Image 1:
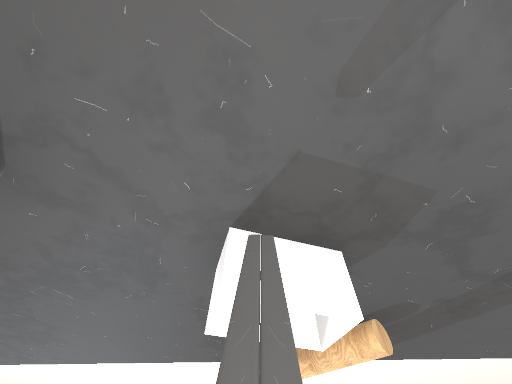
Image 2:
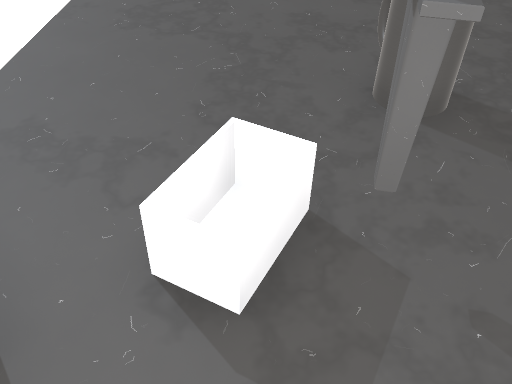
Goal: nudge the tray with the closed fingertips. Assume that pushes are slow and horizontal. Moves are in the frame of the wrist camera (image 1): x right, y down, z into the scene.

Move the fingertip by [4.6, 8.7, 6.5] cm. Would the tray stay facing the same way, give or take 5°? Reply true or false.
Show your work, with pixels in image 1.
The push goes from [260, 241] to [315, 330].
In image 1, it goes mostly down.
The center of mass is at [276, 284]. Projected to the push's height, it's at [278, 318].
The push's line passes right of the center of mass.
Pushing down, right of the center of mass, turns it clockwise.
Answer: false
